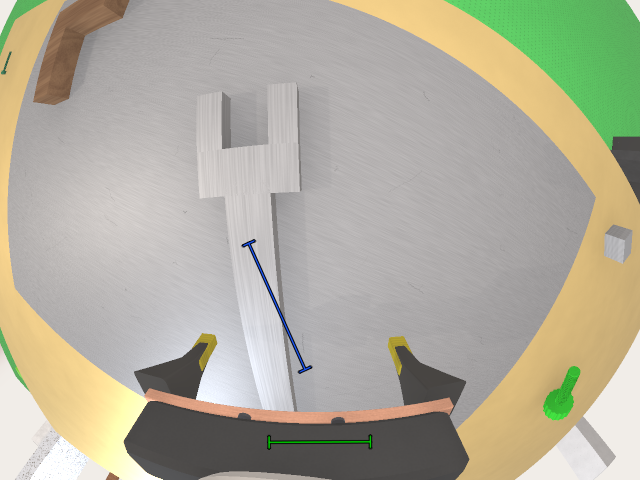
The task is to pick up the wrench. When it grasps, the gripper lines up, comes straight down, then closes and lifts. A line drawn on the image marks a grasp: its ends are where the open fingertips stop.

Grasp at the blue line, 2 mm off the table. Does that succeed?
No.
